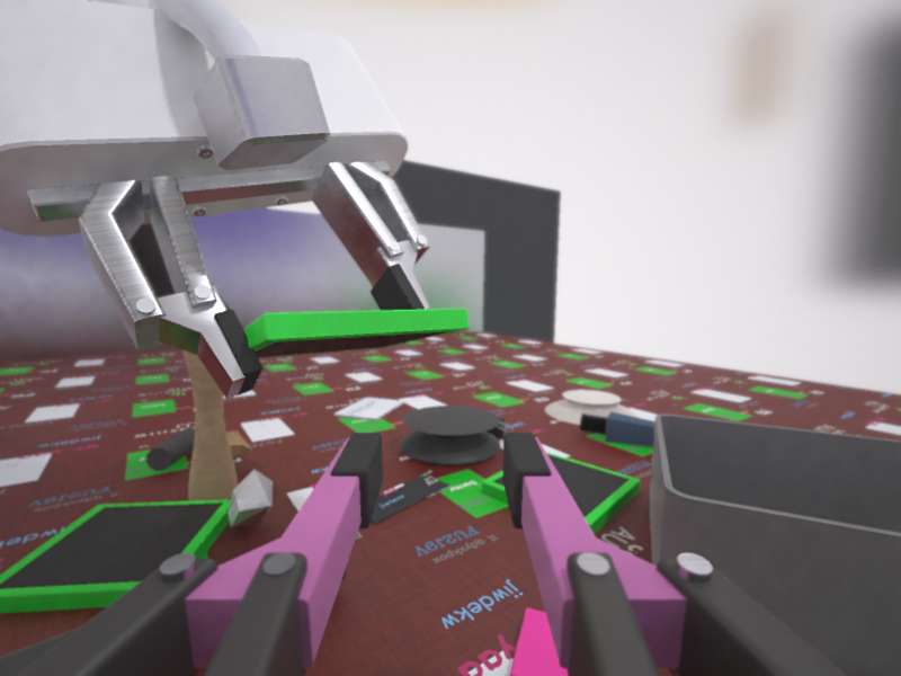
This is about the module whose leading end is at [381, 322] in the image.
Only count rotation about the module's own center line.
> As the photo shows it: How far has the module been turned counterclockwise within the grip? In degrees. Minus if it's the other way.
-16
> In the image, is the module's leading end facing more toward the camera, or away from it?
toward
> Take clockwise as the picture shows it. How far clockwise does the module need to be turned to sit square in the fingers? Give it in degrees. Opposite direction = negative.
-16
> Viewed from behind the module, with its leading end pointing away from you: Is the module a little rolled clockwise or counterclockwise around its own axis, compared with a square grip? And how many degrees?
counterclockwise, 16°
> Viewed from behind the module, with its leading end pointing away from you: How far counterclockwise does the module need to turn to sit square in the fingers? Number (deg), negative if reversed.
-16
